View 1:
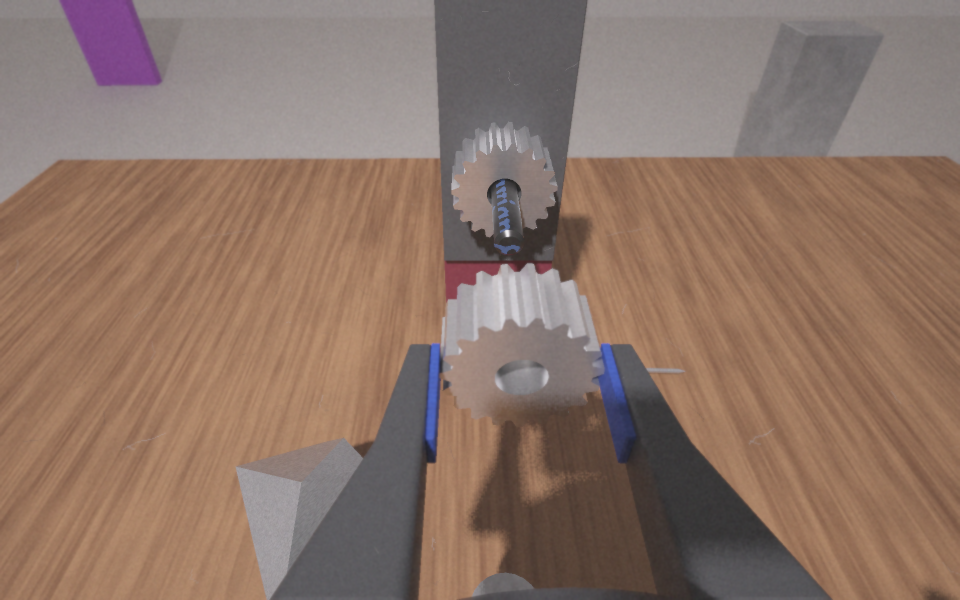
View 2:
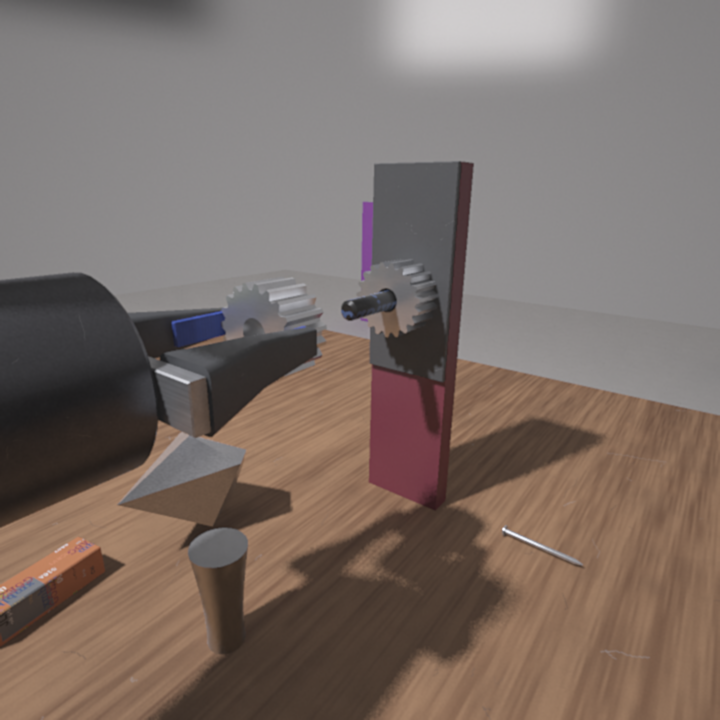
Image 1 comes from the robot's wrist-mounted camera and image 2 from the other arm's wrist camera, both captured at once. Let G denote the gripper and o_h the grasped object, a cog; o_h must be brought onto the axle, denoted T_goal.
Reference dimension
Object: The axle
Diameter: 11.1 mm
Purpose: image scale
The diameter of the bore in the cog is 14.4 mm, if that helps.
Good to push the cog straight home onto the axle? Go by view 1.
Yes. It's lined up and straight, so push it straight on.
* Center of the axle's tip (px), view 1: (509, 245)
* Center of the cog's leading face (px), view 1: (515, 321)
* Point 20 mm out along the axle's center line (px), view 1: (513, 279)
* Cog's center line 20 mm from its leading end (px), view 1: (520, 372)
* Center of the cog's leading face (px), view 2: (290, 324)
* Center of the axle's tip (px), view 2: (347, 311)
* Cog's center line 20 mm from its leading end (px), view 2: (257, 333)
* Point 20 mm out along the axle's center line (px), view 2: (321, 318)
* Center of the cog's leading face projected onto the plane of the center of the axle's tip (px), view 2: (346, 309)
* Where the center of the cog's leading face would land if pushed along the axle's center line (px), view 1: (508, 243)
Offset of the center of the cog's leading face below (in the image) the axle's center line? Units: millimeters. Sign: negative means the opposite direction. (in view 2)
-0.9
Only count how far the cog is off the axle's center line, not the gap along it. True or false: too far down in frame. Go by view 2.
False
